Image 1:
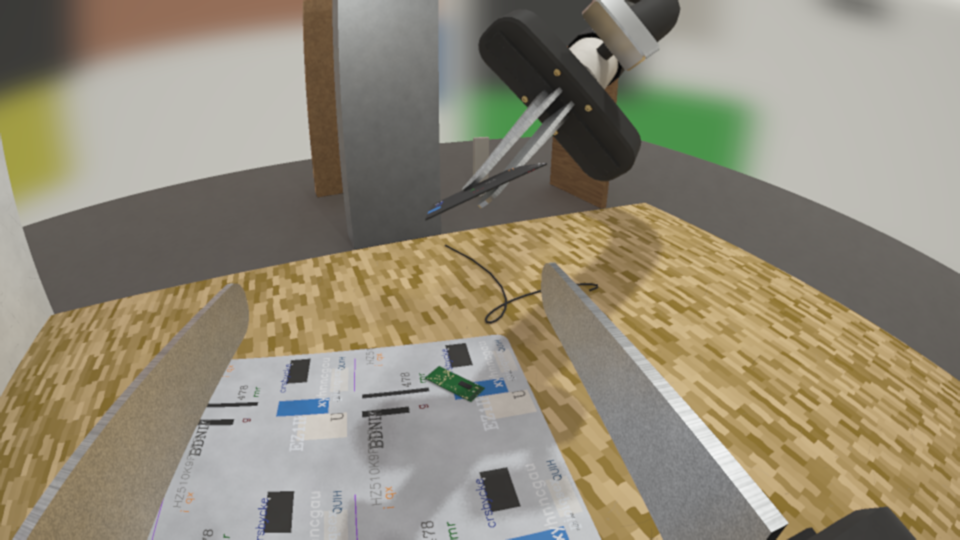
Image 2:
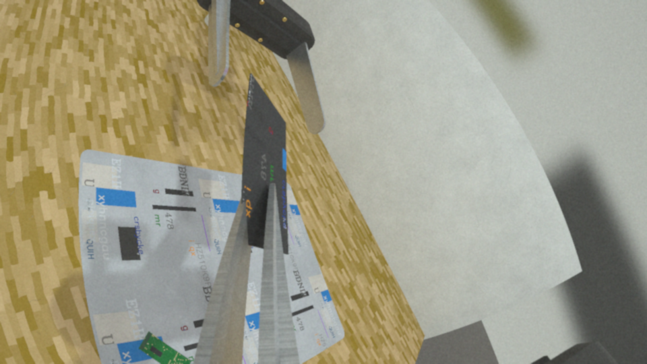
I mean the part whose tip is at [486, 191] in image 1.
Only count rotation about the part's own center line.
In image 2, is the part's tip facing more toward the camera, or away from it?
away

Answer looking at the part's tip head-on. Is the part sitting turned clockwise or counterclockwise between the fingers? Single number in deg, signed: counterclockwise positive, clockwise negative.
-19

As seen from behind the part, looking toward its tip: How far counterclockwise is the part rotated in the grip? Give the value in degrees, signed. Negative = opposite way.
19

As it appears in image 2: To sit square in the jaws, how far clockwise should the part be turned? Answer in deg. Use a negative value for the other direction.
19
